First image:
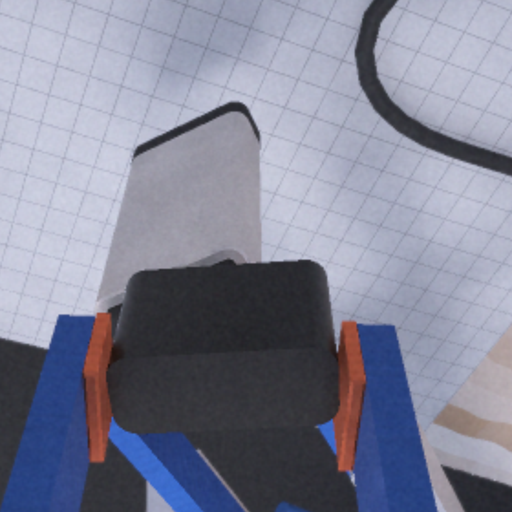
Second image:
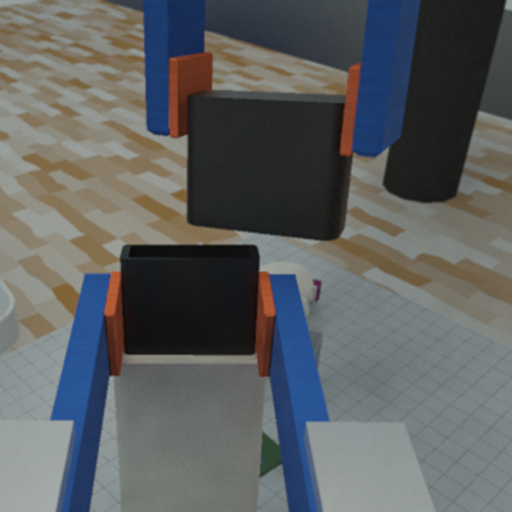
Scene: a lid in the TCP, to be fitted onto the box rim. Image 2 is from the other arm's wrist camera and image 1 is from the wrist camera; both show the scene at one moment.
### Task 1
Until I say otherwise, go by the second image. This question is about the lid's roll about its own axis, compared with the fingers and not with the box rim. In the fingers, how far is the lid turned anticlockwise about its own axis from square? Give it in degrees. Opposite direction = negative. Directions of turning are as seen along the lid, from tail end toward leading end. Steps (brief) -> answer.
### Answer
Across its leading end, its midline runs from (192,216) to (342,233)
Square in the fingers, that would run from (195,214) to (340,236)
So it's rolled about 6° anticlockwise
So: 6
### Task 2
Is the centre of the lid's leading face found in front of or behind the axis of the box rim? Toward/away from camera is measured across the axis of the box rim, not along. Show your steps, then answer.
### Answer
The second image: leading end at (264,225), box rim at (189,251)
The first image: leading end at (227,300), box rim at (168,365)
Let g be the gap along the axis, d the offset away from the second image's camera, and s the offset to the right in the second image
s ≈ 17.4 mm
In the second image it looks 6.4 mm out along the axis: 0.94 g + 0.34 d - 0.02 s = 6.4
In the first image it looks -13.4 mm out along the axis: 0.58 g - 0.71 d - 0.41 s = -13.4
Solving: g = 3.1 mm, d = 11.3 mm
So: behind
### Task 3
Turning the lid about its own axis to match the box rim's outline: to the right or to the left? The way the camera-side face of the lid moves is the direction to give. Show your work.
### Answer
Across its leading end, its midline runs from (192,216) to (342,233)
Matched to the box rim, that would run from (187,224) to (341,225)
So it's rolled about 21° to the left
So: right
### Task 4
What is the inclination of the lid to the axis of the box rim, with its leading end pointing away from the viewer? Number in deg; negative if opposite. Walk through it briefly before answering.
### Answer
If it were straight, the lid would be seen about 72° from end-on
It's seen about 73° from end-on
Its tail end leans 73 - 72 = 1° away from the viewer, so its leading end points toward the viewer
So: -1
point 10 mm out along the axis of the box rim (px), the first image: (165,395)
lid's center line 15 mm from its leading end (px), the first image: (225,343)
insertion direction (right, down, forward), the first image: [0.05, -0.59, 0.80]
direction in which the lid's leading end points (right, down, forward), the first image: [0.05, -0.57, 0.82]
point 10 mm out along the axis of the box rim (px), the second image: (189,209)
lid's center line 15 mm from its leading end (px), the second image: (268,162)
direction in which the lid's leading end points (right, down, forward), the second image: [0.00, 0.90, 0.43]
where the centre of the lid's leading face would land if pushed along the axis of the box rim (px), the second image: (263,236)
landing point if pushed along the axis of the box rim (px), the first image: (227,292)
